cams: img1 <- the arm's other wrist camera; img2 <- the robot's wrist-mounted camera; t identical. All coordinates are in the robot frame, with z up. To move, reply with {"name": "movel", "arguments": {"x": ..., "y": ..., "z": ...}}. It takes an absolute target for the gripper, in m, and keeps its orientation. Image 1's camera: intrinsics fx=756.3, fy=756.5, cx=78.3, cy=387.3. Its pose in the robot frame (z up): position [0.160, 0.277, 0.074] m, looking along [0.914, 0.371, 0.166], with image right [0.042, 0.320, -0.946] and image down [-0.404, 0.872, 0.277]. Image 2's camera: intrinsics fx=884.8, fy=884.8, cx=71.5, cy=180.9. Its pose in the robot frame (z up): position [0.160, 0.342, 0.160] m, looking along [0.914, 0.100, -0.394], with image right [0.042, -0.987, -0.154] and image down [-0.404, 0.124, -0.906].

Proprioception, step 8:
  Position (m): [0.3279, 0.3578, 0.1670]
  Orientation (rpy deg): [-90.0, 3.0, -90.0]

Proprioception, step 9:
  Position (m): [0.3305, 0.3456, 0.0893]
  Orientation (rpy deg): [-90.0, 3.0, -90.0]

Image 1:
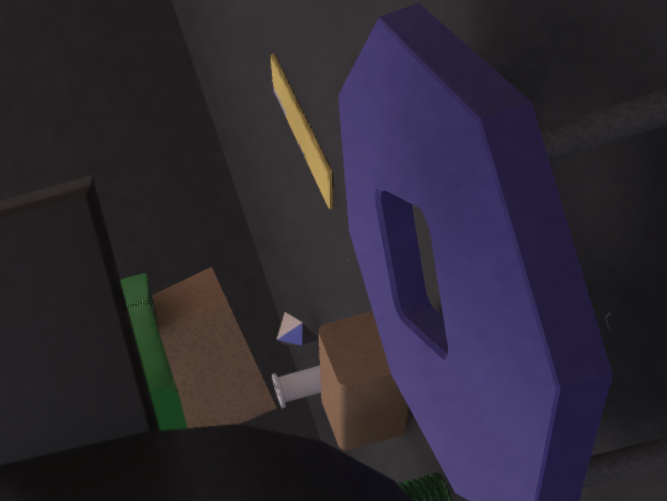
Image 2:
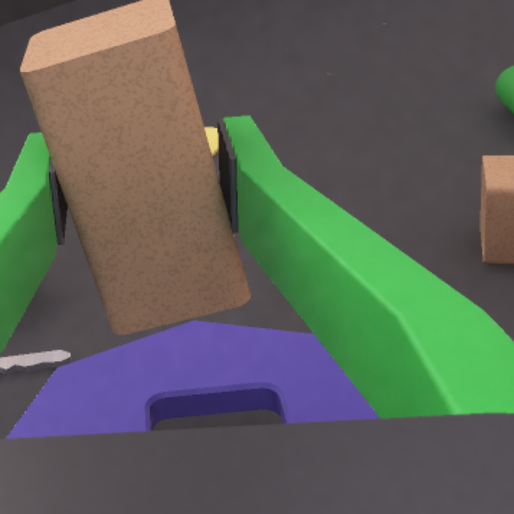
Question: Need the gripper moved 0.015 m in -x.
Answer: {"name": "movel", "arguments": {"x": 0.3155, "y": 0.3456, "z": 0.0893}}

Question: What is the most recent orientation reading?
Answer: [-90.0, 3.0, -90.0]
